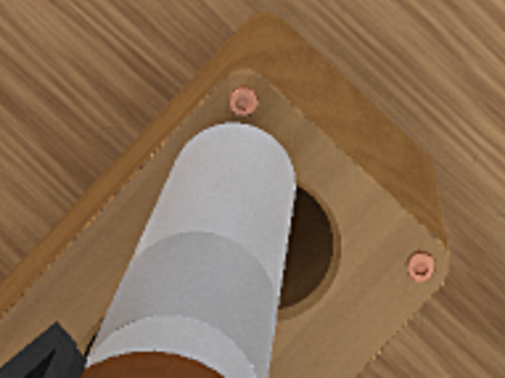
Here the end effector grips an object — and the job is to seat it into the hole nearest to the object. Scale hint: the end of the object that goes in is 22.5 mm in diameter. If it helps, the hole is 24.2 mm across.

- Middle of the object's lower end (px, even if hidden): x=233, y=183
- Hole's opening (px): x=266, y=248
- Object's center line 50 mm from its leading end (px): x=190, y=329
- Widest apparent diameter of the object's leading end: 112 px
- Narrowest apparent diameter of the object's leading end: 111 px
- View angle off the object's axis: 22.4 deg
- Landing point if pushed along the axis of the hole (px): x=234, y=180
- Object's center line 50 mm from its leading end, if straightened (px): x=191, y=329
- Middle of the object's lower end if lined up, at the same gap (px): x=266, y=251
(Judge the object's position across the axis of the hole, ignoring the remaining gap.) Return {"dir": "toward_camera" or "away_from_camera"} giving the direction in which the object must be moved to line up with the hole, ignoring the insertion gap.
{"dir": "away_from_camera"}
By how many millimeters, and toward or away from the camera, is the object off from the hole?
10.6 mm toward the camera.
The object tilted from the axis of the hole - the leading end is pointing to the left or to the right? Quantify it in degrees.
Right, 0.1 deg
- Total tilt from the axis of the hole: 0.1 deg
